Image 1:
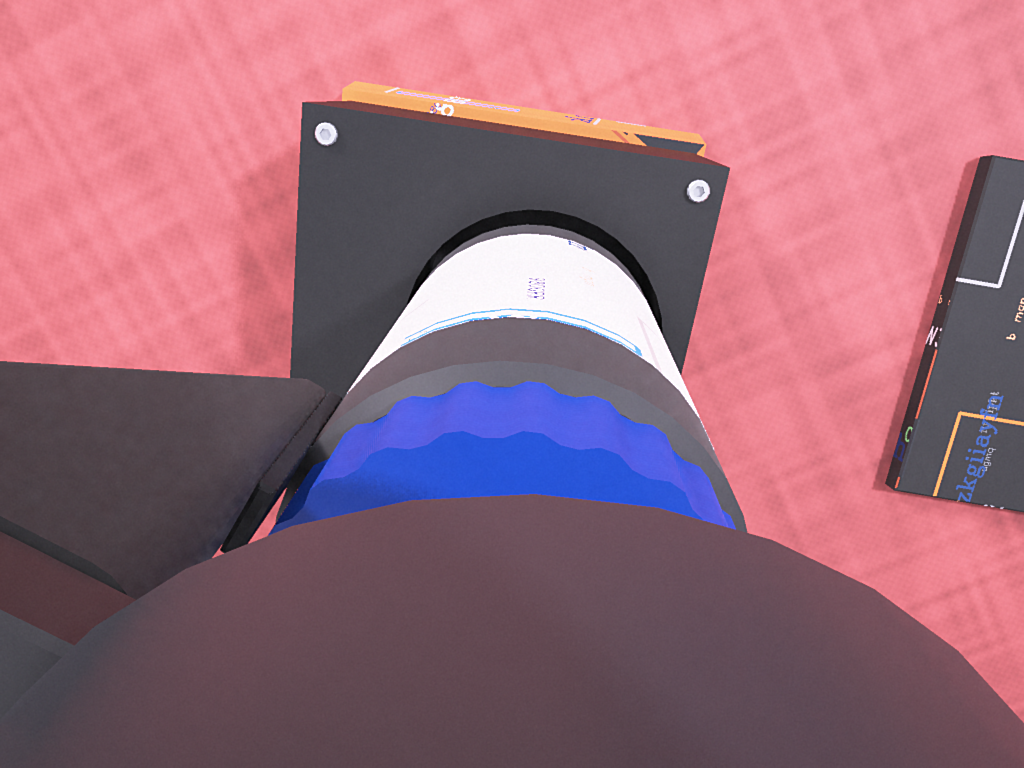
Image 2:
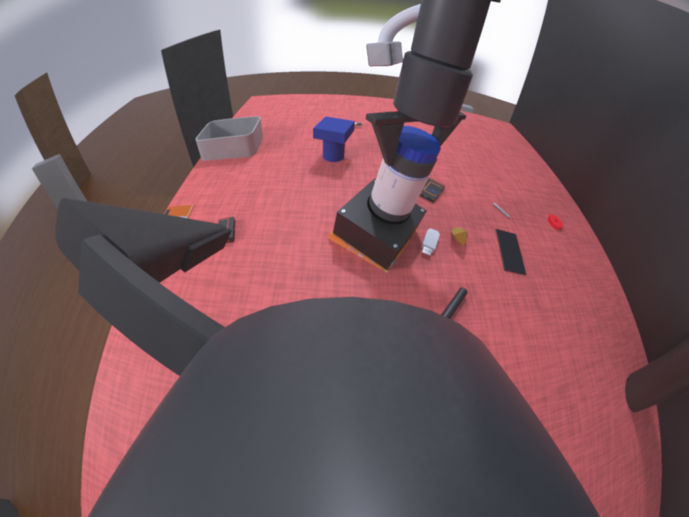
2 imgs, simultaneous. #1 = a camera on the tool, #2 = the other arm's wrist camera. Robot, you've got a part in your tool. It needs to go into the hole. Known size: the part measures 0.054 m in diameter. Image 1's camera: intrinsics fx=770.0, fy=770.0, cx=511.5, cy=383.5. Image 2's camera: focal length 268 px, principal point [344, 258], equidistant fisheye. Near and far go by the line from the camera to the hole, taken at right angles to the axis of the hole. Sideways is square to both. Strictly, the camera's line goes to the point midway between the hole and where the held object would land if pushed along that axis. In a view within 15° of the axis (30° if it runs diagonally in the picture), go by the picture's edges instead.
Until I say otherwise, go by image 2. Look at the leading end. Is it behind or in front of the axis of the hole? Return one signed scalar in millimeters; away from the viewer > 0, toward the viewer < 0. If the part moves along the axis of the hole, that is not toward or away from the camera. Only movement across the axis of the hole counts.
0

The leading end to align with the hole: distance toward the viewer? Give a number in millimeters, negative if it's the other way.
0

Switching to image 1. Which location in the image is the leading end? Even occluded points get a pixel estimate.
[530, 346]

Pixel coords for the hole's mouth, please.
[532, 341]

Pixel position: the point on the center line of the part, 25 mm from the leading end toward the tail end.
[526, 386]

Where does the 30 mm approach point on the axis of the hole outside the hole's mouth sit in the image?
[528, 388]

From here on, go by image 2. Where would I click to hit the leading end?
[389, 205]

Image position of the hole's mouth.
[389, 206]

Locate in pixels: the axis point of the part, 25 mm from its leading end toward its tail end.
[395, 192]

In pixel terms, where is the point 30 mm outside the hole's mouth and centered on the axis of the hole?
[396, 190]

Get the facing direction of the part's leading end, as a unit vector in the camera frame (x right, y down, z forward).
[-0.16, 0.52, 0.84]

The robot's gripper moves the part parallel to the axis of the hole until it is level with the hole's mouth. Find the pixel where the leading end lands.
[389, 207]

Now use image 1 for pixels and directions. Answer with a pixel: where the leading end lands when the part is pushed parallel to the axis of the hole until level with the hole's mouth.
[530, 343]
